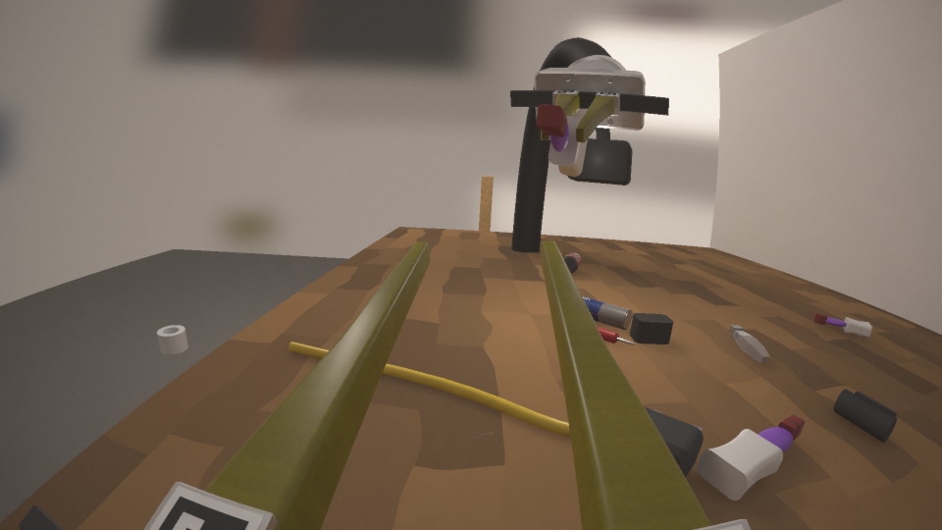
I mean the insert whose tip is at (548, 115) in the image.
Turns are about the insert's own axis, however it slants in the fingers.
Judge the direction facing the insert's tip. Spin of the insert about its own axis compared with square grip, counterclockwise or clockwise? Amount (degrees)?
clockwise, 6°
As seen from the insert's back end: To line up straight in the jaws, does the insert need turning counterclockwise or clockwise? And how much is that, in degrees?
clockwise, 6°
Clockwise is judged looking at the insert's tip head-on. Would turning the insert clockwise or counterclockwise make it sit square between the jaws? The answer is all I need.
counterclockwise
